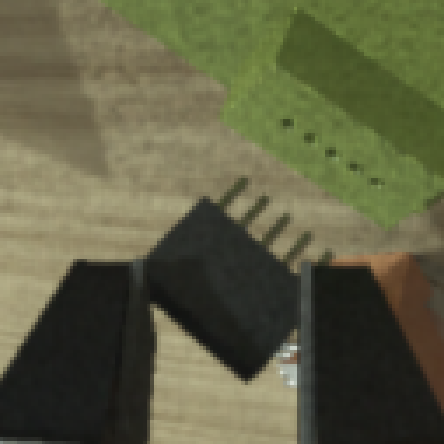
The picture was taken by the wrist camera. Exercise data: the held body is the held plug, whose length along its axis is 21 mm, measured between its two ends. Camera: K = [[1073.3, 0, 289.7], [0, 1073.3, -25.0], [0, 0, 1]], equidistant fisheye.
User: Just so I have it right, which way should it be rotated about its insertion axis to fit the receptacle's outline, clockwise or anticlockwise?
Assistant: Clockwise
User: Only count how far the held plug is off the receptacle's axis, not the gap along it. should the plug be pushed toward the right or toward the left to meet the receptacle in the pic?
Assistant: toward the right
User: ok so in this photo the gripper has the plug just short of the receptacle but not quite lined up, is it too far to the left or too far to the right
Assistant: too far to the left
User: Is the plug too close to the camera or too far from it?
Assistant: Too far
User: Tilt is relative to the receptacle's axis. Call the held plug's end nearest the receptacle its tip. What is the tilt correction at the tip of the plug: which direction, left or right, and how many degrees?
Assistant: Left, 17.1°
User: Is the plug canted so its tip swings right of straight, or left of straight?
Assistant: Right
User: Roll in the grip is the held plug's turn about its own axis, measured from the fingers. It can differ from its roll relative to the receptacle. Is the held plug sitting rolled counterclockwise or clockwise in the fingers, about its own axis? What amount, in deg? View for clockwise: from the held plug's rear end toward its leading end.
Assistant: Clockwise, 26.9°
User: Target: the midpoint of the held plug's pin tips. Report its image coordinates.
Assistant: [287, 217]
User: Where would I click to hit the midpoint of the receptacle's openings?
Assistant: [333, 154]
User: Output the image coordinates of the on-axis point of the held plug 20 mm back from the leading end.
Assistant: [194, 322]
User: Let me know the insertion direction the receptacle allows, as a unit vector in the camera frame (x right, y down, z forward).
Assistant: [0.26, -0.59, 0.77]
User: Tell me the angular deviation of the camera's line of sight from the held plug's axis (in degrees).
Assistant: 53.6°
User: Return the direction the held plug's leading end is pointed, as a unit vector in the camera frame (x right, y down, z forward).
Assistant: [0.52, -0.46, 0.72]
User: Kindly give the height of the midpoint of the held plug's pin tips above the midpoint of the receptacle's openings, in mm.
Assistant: 8 mm
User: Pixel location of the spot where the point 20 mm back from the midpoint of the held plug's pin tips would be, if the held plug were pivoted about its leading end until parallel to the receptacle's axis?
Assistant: [241, 346]
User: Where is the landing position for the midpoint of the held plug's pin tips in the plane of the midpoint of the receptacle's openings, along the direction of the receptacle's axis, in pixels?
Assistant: [302, 174]
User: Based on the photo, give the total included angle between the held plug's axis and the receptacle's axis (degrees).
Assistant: 17.1°
